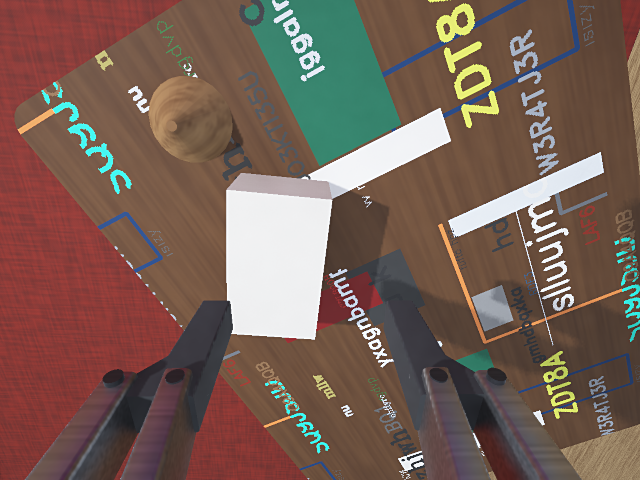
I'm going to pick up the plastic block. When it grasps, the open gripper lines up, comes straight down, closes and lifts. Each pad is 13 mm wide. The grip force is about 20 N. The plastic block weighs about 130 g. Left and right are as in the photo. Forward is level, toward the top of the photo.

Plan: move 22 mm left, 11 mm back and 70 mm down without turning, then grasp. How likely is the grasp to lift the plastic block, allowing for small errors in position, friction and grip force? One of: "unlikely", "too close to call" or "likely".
too close to call

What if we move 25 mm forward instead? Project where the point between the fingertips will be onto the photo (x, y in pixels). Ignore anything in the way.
[307, 252]

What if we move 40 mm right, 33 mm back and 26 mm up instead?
[428, 441]
